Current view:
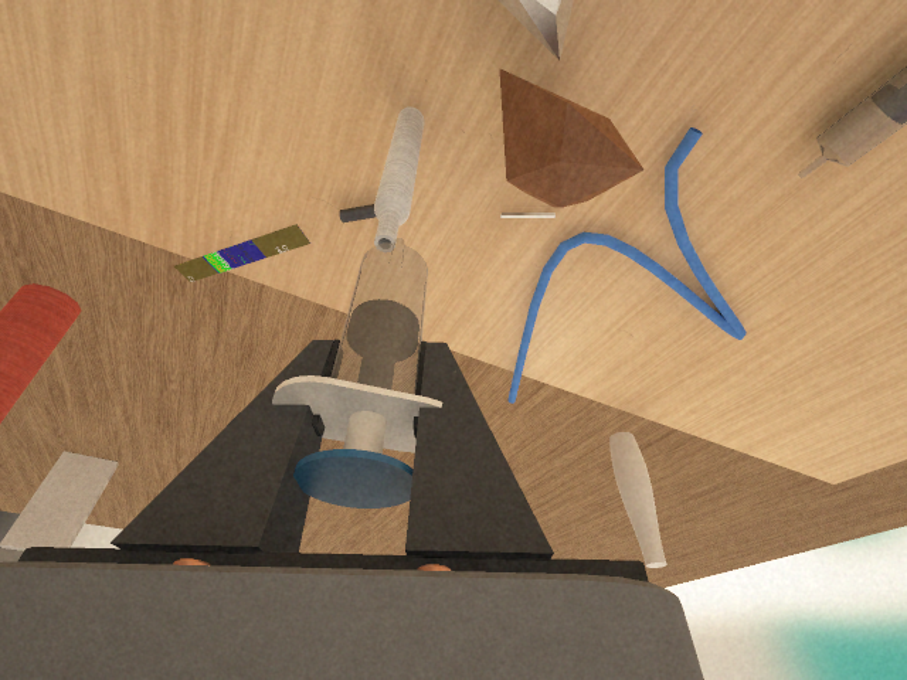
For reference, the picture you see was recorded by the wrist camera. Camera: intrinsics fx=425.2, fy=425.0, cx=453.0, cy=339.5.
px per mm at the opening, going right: 3.0
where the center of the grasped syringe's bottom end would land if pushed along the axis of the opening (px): (400, 239)

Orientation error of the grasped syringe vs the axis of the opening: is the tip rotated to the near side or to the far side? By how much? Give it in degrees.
0.0°
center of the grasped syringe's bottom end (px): (399, 242)
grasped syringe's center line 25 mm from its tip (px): (390, 291)

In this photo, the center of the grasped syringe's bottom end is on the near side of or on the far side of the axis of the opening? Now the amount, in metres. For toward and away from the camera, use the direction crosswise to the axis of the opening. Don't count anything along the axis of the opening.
0.003 m to the near side

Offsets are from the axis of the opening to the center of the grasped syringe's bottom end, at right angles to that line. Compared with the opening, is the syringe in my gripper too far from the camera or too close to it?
It's too close to the camera.
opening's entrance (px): (384, 243)
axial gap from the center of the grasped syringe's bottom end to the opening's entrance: 0.002 m
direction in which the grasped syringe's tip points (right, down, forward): [0.02, -0.74, 0.67]

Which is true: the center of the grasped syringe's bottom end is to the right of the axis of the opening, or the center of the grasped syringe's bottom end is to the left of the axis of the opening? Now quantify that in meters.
0.005 m right

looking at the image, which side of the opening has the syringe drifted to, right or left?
right
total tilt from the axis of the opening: 0.0°
